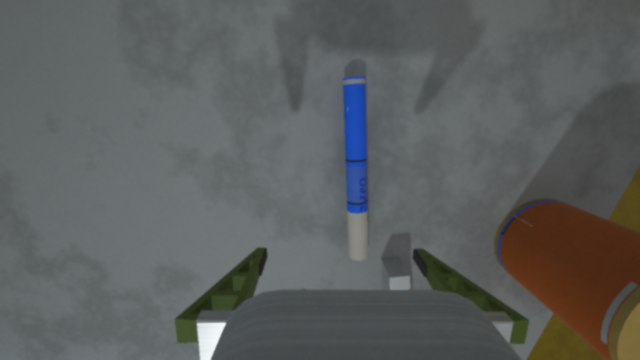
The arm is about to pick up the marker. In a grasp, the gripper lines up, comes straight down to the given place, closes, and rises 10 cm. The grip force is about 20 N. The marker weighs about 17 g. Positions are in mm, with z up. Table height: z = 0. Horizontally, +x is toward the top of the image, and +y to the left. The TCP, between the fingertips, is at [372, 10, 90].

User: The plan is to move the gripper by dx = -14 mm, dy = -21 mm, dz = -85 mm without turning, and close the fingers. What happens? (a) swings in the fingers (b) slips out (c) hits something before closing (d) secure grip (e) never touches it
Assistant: d
